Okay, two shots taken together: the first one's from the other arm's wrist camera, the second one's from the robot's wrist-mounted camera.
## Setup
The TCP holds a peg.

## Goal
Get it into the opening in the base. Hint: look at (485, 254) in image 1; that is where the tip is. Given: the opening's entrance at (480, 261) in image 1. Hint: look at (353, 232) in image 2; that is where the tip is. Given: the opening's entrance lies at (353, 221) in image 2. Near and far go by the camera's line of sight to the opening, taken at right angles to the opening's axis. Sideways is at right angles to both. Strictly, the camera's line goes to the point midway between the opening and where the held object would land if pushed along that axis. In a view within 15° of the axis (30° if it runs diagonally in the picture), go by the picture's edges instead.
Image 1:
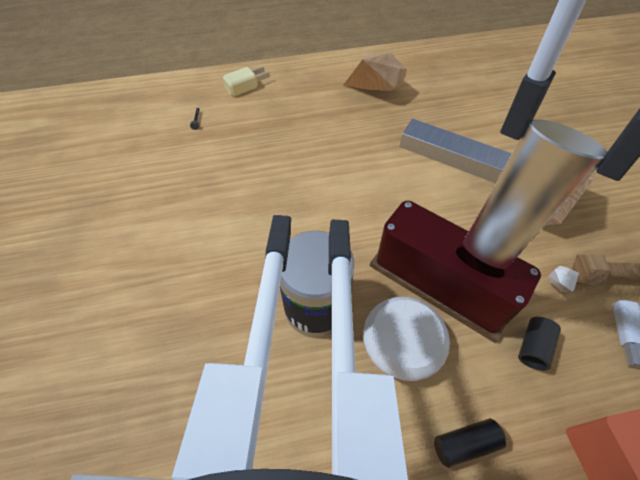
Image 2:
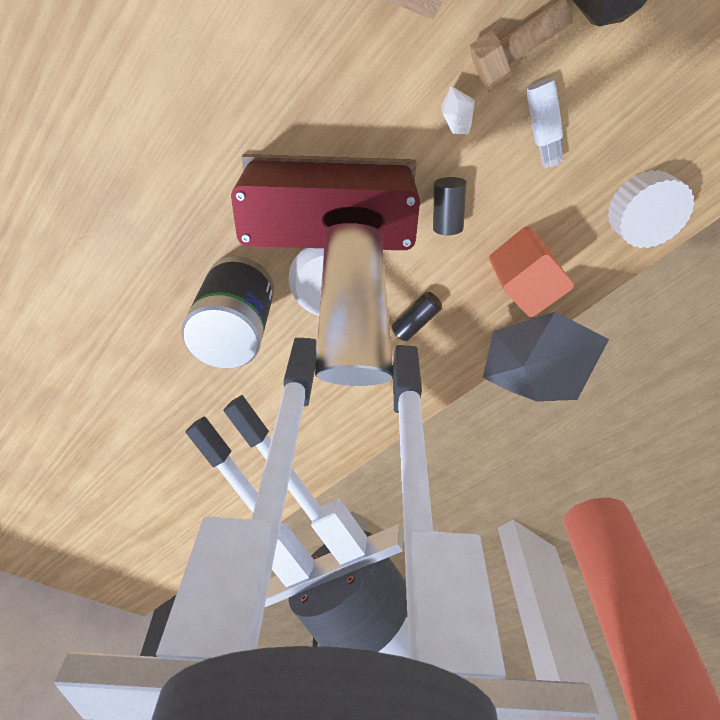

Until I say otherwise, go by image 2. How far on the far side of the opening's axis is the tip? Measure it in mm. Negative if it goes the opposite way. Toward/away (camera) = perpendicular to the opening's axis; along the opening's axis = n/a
+1.9
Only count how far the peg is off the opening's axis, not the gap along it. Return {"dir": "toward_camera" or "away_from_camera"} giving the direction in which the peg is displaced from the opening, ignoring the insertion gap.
{"dir": "away_from_camera"}
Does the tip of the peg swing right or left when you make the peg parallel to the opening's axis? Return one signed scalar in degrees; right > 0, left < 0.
0
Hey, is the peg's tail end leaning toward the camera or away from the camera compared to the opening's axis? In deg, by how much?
Away, 7 deg
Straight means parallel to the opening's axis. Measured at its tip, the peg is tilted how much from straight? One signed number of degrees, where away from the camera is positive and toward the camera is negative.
-7°
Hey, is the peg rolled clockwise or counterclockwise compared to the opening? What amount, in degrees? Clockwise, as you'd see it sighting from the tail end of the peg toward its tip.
Clockwise, 2 deg
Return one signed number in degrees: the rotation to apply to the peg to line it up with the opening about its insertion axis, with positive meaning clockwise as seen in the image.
-2
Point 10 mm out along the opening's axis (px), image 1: (485, 253)
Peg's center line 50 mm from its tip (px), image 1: (513, 214)
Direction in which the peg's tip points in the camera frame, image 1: [0.07, 0.46, 0.88]
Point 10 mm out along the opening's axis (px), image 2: (353, 228)
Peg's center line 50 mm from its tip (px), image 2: (353, 285)
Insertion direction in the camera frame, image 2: [-0.01, -0.63, 0.77]
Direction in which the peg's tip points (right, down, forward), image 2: [-0.02, -0.72, 0.69]
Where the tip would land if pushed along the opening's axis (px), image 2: (353, 224)
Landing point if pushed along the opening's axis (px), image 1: (479, 263)
